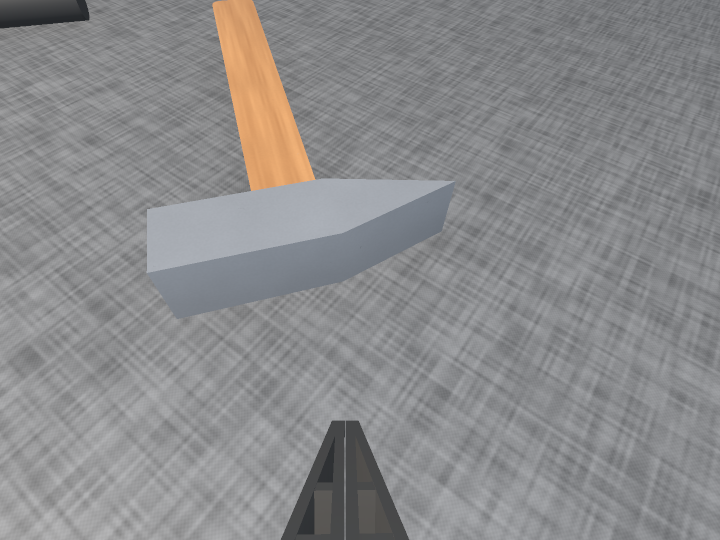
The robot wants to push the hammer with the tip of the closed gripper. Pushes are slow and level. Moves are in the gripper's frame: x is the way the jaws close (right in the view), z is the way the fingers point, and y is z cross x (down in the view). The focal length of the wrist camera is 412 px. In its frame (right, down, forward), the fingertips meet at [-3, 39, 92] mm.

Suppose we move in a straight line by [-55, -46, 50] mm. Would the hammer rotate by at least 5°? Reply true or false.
true

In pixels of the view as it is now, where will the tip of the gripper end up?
[170, 220]

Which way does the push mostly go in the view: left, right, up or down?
up
